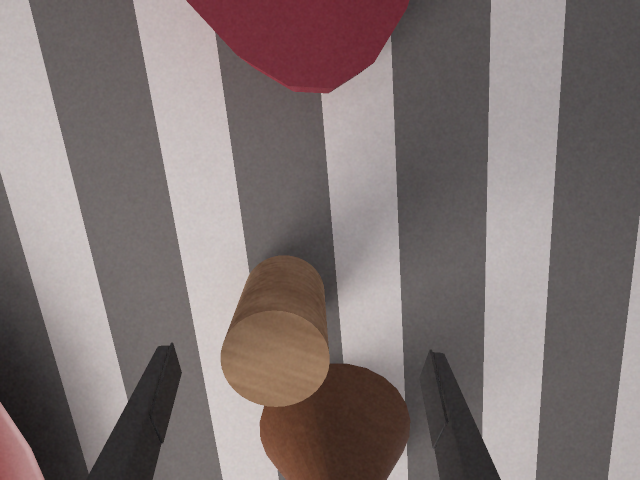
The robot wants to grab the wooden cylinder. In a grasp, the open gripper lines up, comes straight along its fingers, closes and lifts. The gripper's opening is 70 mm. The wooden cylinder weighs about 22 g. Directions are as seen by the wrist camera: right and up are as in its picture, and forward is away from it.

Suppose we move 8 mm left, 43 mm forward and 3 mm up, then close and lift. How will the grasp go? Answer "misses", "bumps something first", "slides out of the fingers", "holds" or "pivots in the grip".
holds

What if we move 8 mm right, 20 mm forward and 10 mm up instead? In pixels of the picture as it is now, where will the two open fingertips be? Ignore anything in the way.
(222, 309) and (434, 315)
